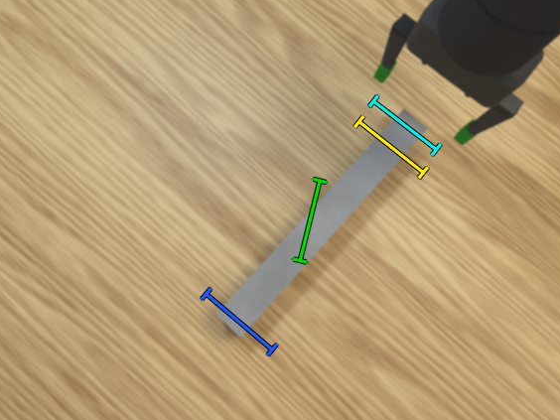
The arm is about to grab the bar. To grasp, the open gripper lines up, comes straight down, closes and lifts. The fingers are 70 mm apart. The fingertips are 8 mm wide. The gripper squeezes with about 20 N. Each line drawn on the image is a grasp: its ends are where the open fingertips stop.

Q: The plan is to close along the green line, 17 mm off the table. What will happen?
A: A finger hits the bar on the way in.
